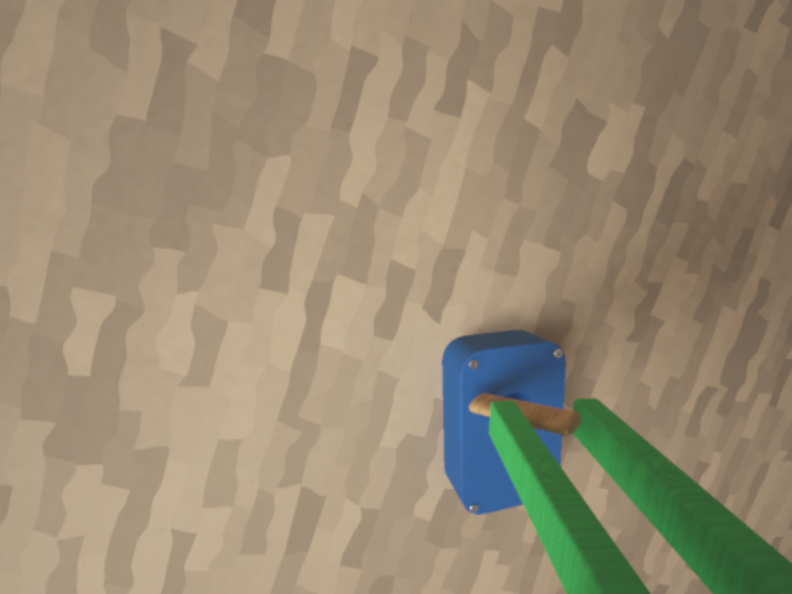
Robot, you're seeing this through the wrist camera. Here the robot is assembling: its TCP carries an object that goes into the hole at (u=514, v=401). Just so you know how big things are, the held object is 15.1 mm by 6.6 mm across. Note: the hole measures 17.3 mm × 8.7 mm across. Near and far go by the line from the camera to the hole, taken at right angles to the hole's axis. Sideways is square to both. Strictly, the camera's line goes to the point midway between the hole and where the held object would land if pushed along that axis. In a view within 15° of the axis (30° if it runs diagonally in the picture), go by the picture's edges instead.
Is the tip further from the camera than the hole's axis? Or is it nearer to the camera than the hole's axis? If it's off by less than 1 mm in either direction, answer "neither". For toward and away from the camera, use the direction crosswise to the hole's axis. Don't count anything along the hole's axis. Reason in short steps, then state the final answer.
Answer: Tip at (477, 402), hole at (514, 401)
Gap along the axis ≈ 5.0 mm
Pushed straight in, it lands at (472, 397)
Its miss has a component of 34.6 px nearer to the camera
Scale that way ≈ 1.94 px/mm
Offset = 34.6 / 1.94 = 17.8 mm
Answer: Nearer

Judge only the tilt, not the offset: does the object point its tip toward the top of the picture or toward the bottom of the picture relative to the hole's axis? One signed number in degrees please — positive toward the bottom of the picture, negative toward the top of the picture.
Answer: 26

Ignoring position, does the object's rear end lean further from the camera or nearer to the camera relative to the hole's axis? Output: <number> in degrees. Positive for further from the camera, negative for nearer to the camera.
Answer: 18

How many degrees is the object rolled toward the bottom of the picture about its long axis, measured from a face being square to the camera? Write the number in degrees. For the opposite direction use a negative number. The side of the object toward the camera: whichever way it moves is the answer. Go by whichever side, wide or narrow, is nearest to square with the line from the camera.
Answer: 24

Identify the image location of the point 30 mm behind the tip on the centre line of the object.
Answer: (550, 418)

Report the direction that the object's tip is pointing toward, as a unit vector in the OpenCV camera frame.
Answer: [-0.70, 0.00, 0.72]

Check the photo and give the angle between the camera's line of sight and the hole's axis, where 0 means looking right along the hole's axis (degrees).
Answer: 40°
